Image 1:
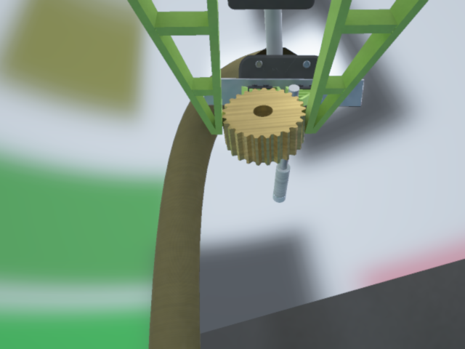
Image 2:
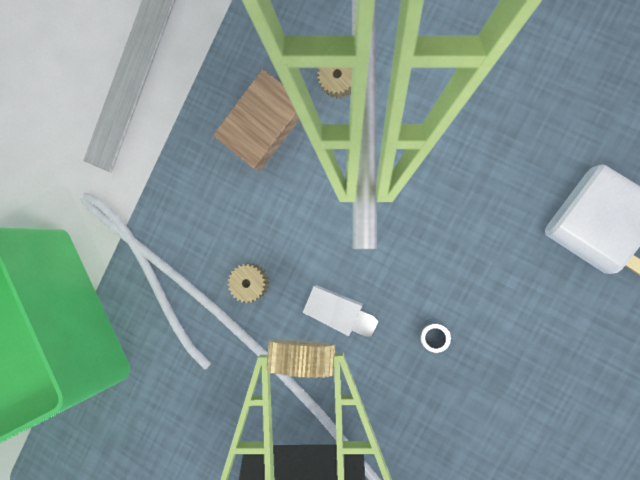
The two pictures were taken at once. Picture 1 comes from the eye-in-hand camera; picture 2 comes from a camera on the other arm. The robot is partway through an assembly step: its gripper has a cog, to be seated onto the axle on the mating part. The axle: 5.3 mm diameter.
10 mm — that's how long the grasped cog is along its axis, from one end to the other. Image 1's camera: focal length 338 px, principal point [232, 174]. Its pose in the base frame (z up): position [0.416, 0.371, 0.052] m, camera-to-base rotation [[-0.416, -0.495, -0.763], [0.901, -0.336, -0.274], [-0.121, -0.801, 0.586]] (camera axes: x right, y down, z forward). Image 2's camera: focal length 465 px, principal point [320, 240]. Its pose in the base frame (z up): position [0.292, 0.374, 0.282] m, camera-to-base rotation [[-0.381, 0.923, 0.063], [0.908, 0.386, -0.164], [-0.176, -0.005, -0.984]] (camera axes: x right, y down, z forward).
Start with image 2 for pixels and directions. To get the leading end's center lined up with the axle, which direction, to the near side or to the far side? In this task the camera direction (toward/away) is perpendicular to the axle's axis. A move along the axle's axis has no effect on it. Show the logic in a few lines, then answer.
Image 2: leading end at [302, 343], axle at [364, 248]
Image 1: leading end at [264, 138], axle at [294, 88]
Let g be the gap along the axis, d the offset away from image 2's camera, and s the offset to the right in image 2
s ≈ -17.0 mm
In image 2 it looks 33.7 mm out along the axis: 1.0 g + 0.01 d = 33.7
In image 1 it looks -15.5 mm out along the axis: 0.79 g - 0.61 d + 0.09 s = -15.5
Solving: g = 33.0 mm, d = 65.7 mm
=> near side
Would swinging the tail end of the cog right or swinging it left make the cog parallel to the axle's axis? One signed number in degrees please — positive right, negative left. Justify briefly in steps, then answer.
Leading end at [302, 343]
10 mm back along its center line: [299, 371]
If it were straight, that would be at [302, 371]
The difference has a component of 2.0 px left
At about 2.81 px/mm, that's 2.0 / 2.81 = 0.7 mm
Its tail end leans asin(0.7 / 10) = 4° that way, so its leading end points right
=> +4
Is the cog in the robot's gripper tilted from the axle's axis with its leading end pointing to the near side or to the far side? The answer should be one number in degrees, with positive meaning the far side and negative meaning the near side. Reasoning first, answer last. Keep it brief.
If it were straight, the cog would be seen about 101° from end-on
It's seen about 95° from end-on
Its tail end leans 101 - 95 = 6° to the near side, so its leading end points to the far side
=> +6
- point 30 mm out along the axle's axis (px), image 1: [301, 30]
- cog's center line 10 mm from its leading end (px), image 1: [263, 111]
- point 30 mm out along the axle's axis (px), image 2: [365, 387]
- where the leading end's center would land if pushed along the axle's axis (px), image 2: [302, 251]
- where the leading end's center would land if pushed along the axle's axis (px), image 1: [260, 197]
